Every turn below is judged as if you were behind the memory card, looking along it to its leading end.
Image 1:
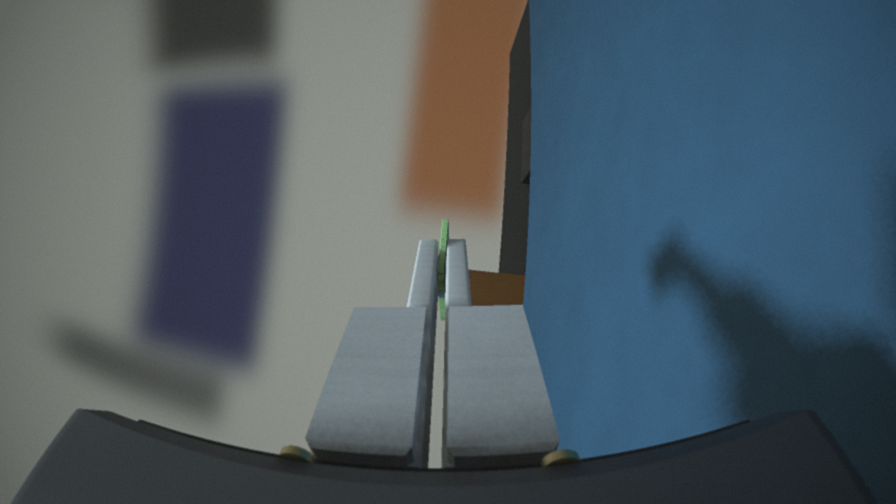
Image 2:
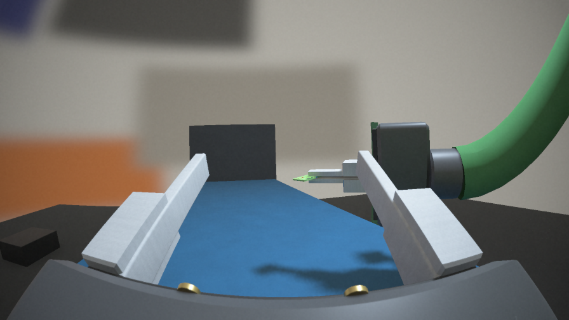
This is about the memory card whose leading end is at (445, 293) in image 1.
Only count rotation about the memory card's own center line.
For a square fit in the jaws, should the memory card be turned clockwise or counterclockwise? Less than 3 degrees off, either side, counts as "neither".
counterclockwise
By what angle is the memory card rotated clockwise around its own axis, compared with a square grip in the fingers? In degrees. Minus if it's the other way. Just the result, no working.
4
